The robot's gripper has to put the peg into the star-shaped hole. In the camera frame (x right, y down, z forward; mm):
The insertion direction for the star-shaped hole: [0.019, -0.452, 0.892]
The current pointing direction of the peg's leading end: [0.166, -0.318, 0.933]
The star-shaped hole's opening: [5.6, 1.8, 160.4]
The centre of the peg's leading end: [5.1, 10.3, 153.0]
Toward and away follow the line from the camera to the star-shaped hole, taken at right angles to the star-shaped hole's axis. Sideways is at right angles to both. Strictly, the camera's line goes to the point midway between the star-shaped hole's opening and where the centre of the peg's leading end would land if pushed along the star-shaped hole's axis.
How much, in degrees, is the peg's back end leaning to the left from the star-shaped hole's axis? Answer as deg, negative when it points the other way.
8
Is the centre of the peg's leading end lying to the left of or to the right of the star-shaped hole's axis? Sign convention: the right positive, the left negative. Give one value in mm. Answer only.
-0.5
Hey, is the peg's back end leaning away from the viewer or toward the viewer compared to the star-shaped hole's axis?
toward
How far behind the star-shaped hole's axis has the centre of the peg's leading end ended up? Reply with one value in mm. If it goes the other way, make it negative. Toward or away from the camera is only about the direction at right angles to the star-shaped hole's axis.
4.3
